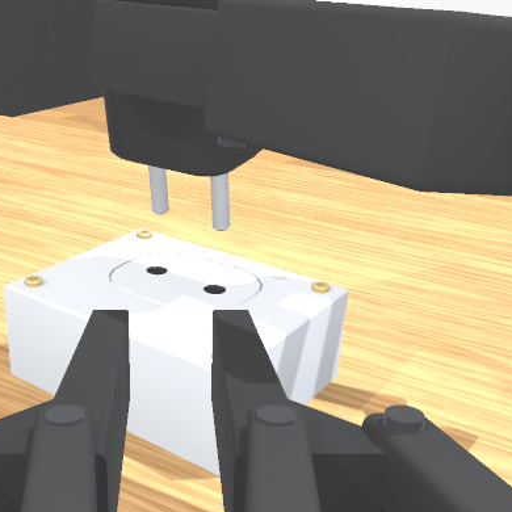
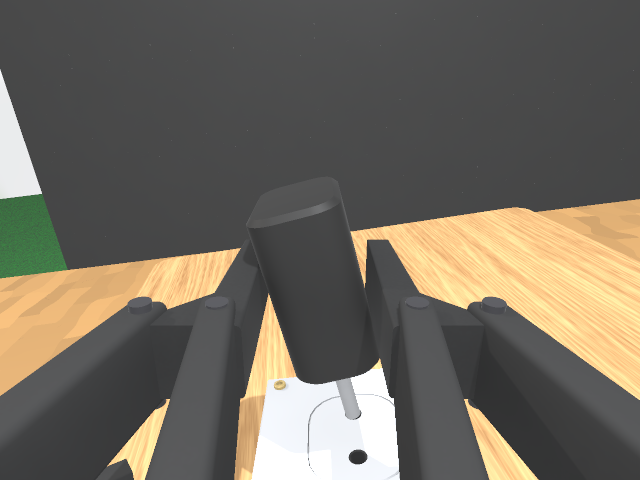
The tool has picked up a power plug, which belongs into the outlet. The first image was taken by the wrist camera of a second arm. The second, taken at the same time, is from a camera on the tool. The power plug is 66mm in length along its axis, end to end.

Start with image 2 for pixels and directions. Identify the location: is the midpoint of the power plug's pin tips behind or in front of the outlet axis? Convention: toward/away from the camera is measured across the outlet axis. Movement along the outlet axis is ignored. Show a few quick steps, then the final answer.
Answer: Image 2: tip at (351, 393), outlet at (355, 433)
Image 1: tip at (190, 219), outlet at (185, 279)
Let g be the gap along the axis, d the offset away from image 2's camera, and s the offset to the right in image 2
s ≈ 0.0 mm
In image 2 it looks 11.6 mm out along the axis: 0.73 g + 0.69 d = 11.6
In image 1 it looks 0.8 mm across the axis (right is positive): -0.81 d + 0.58 s = 0.8
Solving: g = 16.8 mm, d = -1.0 mm
Answer: in front
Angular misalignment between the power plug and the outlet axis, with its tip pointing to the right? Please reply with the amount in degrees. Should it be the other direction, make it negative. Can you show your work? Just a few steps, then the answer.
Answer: Tip at (351, 393)
50 mm back along its center line: (309, 249)
If it were straight, that would be at (334, 245)
The difference has a component of 25.6 px to the left
At about 3.61 px/mm, that's 25.6 / 3.61 = 7.1 mm
Its top leans asin(7.1 / 50) = 8° that way, so its tip points to the right
Answer: 8
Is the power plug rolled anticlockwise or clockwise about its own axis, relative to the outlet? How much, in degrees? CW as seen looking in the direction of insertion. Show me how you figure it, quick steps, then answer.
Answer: Across its tip, its midline runs from (344, 395) to (357, 392)
Matched to the outlet, that would run from (344, 395) to (357, 392)
So it's rolled about 0°
Answer: 0°
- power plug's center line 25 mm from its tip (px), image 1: (184, 123)
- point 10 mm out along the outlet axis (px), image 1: (186, 244)
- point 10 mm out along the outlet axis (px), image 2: (352, 409)
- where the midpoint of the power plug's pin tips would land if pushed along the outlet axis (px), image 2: (356, 436)
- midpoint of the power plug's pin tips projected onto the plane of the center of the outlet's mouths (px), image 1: (188, 280)
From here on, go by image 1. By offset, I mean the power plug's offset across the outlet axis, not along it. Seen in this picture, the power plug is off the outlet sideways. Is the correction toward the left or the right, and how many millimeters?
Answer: Toward the left, 0.8 mm
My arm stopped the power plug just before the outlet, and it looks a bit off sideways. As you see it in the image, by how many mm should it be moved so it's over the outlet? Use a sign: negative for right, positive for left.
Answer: +0.8 mm
